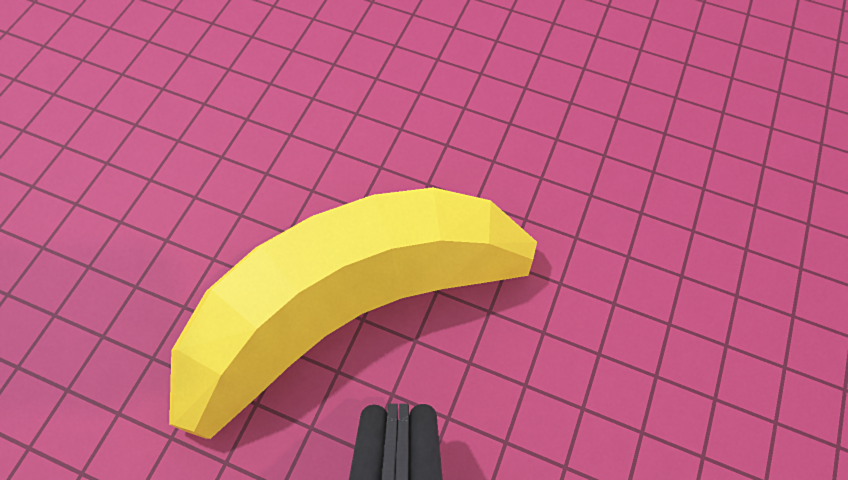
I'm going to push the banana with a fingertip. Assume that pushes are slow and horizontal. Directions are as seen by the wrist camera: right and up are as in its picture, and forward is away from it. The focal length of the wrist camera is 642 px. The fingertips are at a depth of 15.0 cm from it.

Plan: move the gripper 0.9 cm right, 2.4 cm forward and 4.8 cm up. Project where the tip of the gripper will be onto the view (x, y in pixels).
(435, 218)

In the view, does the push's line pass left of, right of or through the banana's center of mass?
Right of it

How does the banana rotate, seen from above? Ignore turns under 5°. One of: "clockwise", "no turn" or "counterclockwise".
counterclockwise

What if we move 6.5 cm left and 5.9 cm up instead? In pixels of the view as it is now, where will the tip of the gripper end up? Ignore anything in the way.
(120, 167)
